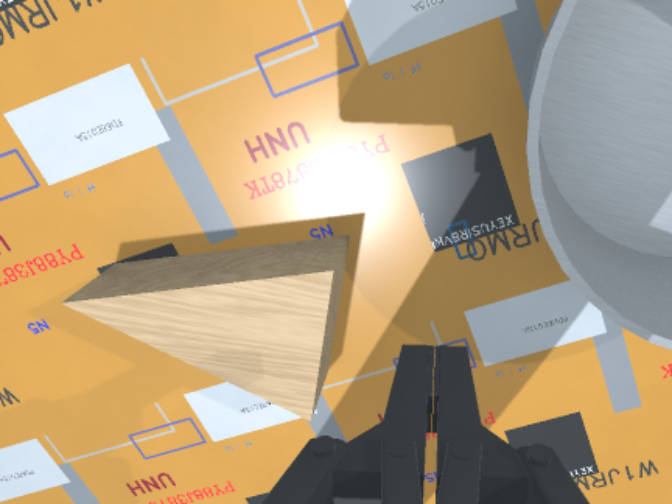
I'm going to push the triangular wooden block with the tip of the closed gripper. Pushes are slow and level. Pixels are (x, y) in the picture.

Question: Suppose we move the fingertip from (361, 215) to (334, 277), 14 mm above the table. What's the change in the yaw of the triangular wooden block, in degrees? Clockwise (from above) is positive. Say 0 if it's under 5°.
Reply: 17
